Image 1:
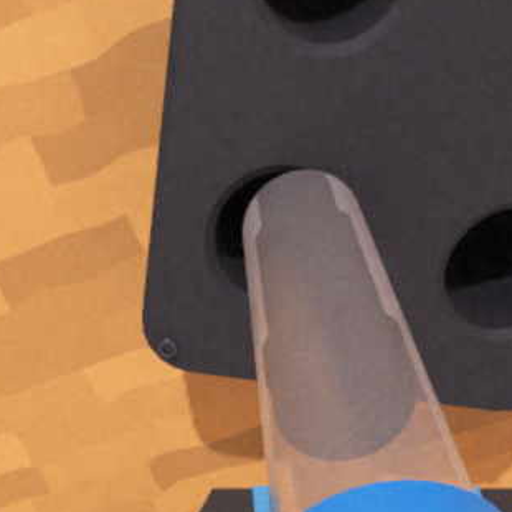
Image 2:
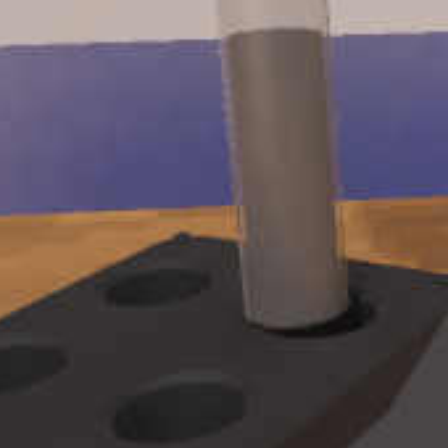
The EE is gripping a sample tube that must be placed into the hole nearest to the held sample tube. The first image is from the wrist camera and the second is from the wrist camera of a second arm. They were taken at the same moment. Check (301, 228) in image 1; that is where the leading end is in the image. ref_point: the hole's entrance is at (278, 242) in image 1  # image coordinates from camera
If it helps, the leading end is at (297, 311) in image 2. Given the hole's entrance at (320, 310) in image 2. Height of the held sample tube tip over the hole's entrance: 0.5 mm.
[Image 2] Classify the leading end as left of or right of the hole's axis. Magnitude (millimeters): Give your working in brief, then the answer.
Leading end at (297, 311), hole at (320, 310)
Gap along the axis ≈ 0.5 mm
Pushed straight in, it lands at (298, 314)
Its miss has a component of 22.8 px left
Scale that way ≈ 5.07 px/mm
Offset = 22.8 / 5.07 = 4.5 mm
Answer: left, 4.5 mm
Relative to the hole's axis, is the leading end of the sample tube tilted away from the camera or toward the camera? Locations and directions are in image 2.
toward
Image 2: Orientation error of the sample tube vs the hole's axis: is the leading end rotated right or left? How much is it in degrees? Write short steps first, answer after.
Leading end at (297, 311)
50 mm back along its center line: (277, 67)
If it were straight, that would be at (275, 69)
The difference has a component of 2.5 px right
At about 5.42 px/mm, that's 2.5 / 5.42 = 0.5 mm
Its back end leans asin(0.5 / 50) = 1° that way, so its leading end points left
Answer: left, 1°
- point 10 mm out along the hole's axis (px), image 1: (282, 263)
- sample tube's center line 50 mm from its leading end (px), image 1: (337, 377)
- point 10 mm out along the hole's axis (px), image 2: (316, 265)
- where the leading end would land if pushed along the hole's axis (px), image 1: (301, 227)
